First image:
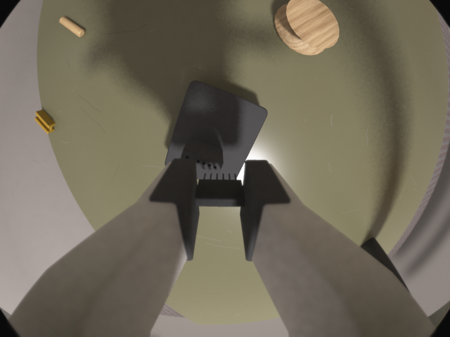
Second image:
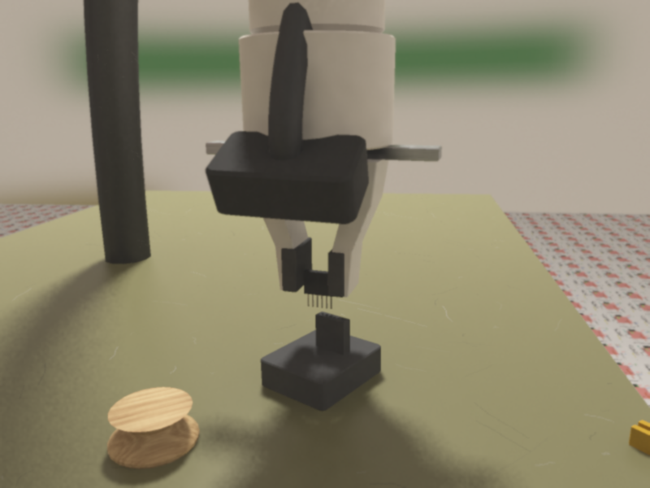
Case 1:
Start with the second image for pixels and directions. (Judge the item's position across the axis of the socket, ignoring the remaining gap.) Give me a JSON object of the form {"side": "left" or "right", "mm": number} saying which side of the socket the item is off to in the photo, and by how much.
{"side": "left", "mm": 6}
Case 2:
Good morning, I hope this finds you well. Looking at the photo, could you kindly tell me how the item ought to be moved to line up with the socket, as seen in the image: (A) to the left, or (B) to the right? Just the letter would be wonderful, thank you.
B
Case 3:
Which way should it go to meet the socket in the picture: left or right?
Right
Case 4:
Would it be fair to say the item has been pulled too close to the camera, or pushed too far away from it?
pushed
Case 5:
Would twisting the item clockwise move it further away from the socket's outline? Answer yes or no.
No
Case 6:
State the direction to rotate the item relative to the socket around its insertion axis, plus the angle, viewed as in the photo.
clockwise, 21°
